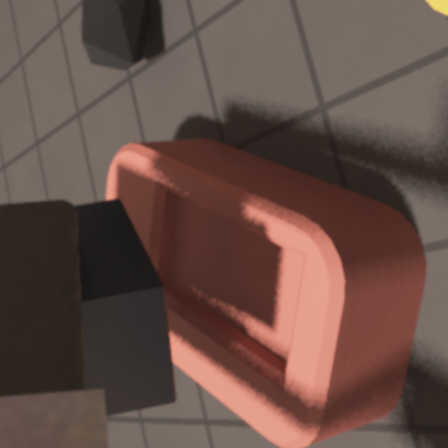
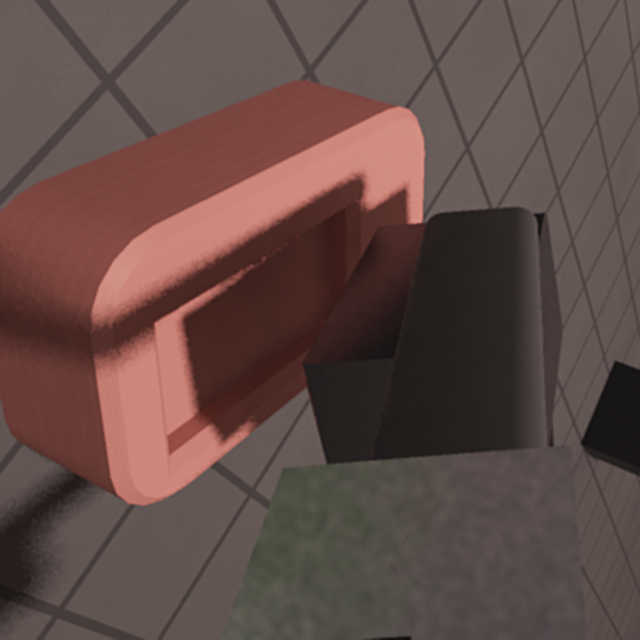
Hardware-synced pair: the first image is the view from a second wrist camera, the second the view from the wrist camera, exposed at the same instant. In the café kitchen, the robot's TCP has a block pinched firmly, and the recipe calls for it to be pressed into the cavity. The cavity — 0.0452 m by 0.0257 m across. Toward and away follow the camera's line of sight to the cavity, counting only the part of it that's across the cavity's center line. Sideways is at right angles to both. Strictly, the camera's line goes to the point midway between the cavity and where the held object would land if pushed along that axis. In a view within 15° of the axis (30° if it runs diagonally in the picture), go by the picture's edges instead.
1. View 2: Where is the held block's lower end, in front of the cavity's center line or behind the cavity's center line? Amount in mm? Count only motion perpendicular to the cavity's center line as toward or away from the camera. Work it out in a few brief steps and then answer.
View 2: leading end at (358, 350), cavity at (273, 325)
View 1: leading end at (145, 288), cavity at (213, 274)
Let g be the gap along the axis, d the offset away from view 2's camera, and s the offset downward in view 2
s ≈ -1.6 mm
In view 2 it looks 14.5 mm out along the axis: 0.83 g + 0.56 d = 14.5
In view 1 it looks 0.3 mm across the axis (down is positive): -0.96 d - 0.29 s = 0.3
Solving: g = 17.4 mm, d = 0.2 mm
Final answer: 0.2 mm behind
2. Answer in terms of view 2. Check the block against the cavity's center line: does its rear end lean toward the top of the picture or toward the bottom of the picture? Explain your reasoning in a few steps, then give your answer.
Leading end at (358, 350)
30 mm back along its center line: (534, 338)
If it were straight, that would be at (513, 415)
The difference has a component of 79.6 px toward the top of the picture
At about 6.39 px/mm, that's 79.6 / 6.39 = 12.5 mm
Its rear end leans asin(12.5 / 30) = 25° that way, so its leading end points toward the bottom of the picture
Final answer: up
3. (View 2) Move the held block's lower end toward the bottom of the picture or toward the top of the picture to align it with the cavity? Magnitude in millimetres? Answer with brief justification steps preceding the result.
Leading end at (358, 350), cavity at (273, 325)
Gap along the axis ≈ 17.4 mm
Pushed straight in, it lands at (278, 317)
Its miss has a component of 9.3 px toward the top of the picture
Scale that way ≈ 5.94 px/mm
Offset = 9.3 / 5.94 = 1.6 mm
Final answer: 1.6 mm down
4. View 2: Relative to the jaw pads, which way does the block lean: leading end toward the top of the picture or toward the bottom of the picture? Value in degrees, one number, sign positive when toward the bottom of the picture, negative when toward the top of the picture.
+3
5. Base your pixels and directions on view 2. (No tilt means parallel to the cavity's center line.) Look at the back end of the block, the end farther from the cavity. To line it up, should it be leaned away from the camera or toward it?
Toward it
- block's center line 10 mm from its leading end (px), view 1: (99, 297)
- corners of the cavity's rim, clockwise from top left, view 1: (159, 189), (297, 259), (278, 377), (149, 286)
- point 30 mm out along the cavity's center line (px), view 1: (98, 296)
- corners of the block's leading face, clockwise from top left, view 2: (376, 229), (400, 339), (335, 498), (301, 365)
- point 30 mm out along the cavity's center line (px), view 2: (416, 385)
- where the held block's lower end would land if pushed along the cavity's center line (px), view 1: (209, 276)
